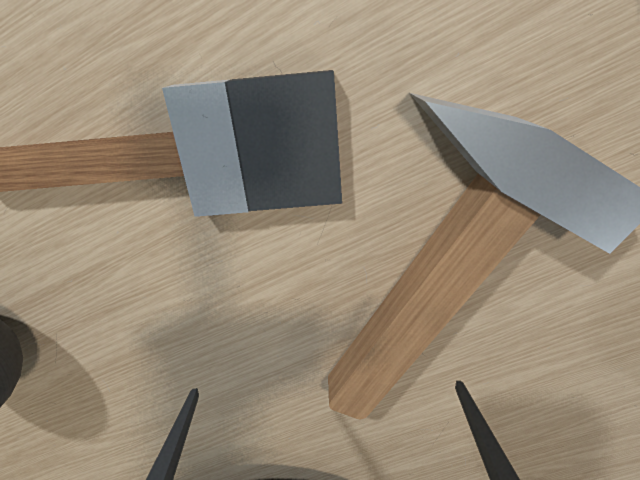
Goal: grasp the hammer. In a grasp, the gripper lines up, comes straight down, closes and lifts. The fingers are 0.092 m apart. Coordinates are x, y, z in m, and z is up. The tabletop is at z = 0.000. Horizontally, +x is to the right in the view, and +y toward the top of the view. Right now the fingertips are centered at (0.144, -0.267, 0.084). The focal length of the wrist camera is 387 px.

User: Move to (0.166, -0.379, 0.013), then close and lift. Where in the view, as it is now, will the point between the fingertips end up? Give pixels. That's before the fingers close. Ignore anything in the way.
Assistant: (356, 423)

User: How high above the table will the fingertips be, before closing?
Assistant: 0.013 m

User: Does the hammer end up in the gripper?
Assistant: No

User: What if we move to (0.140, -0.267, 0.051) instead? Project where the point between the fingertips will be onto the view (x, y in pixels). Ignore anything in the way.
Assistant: (317, 327)

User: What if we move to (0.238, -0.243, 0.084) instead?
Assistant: (612, 334)

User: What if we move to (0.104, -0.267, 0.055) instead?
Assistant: (230, 333)

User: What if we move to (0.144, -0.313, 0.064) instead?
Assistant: (324, 424)

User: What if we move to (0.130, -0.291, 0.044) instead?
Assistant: (295, 357)

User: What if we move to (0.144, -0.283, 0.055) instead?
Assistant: (324, 361)

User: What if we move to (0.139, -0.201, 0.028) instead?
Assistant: (312, 161)

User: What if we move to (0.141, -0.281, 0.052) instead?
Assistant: (319, 352)
